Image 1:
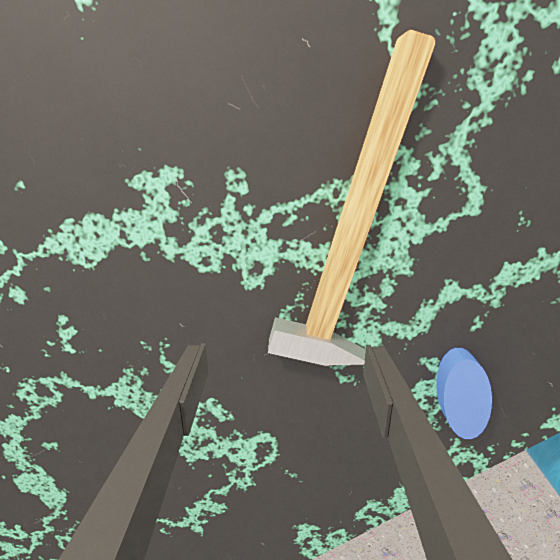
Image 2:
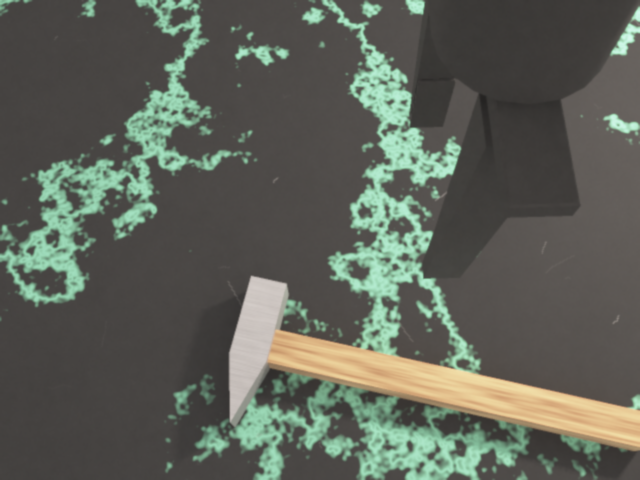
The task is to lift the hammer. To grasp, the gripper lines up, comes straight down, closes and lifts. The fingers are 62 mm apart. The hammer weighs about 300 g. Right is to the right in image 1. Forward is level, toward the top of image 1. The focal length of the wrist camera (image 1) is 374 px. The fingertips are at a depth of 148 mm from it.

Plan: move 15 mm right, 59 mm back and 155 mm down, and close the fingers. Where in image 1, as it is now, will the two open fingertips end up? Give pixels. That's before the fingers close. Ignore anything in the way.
[266, 311] and [340, 311]

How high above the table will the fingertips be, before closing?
6 mm

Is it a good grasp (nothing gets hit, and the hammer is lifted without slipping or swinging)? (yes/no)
yes

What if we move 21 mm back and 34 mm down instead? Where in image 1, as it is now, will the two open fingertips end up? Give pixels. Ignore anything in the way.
[223, 354] and [347, 355]

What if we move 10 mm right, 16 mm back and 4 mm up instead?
[233, 397] and [388, 398]

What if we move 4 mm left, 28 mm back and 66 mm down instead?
[226, 333] and [331, 333]
